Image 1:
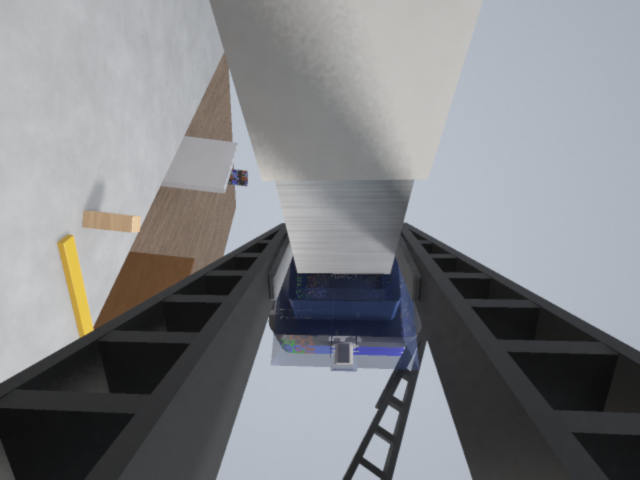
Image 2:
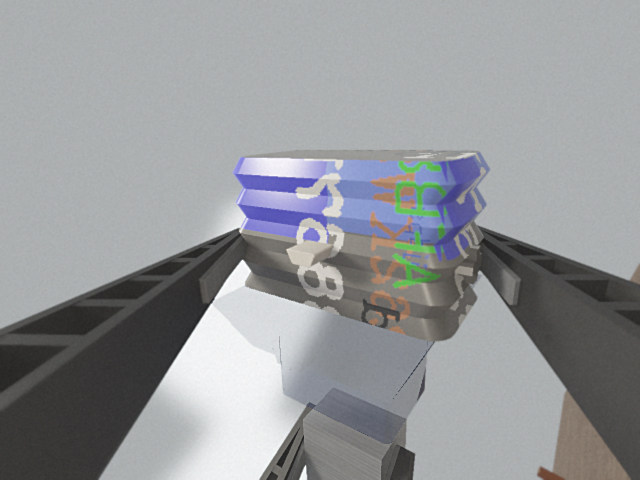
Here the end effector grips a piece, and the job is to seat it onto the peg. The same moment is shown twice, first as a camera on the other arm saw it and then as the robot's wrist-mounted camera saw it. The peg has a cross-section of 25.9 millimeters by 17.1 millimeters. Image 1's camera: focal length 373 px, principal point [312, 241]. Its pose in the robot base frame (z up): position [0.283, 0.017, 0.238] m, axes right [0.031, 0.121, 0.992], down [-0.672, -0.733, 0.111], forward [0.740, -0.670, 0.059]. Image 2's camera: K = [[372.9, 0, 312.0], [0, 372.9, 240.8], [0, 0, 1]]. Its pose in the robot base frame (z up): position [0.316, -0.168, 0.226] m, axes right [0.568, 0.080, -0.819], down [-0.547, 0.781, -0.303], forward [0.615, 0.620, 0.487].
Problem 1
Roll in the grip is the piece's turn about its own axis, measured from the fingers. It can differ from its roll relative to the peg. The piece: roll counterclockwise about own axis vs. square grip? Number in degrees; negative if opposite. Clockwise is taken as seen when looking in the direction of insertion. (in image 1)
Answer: -30
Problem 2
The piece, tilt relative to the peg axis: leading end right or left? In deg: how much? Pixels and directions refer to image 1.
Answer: 0 deg
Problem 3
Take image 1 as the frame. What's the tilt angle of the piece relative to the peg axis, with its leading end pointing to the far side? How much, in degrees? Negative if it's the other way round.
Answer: -1
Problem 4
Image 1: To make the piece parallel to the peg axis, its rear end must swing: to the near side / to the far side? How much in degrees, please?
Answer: 1 deg to the near side
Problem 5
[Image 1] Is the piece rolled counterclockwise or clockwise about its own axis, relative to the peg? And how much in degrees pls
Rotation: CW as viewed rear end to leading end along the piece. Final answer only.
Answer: 0 deg
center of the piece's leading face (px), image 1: [343, 262]
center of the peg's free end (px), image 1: [343, 246]
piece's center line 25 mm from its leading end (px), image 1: [343, 291]
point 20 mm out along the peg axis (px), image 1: [343, 275]
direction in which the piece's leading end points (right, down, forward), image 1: [-0.07, -0.49, -0.87]
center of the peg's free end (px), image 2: [354, 419]
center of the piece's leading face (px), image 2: [353, 390]
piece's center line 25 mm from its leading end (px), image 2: [352, 313]
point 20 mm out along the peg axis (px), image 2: [353, 362]
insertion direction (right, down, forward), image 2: [0.04, 0.95, 0.30]
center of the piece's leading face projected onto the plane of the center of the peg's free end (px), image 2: [353, 419]
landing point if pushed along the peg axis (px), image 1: [343, 246]
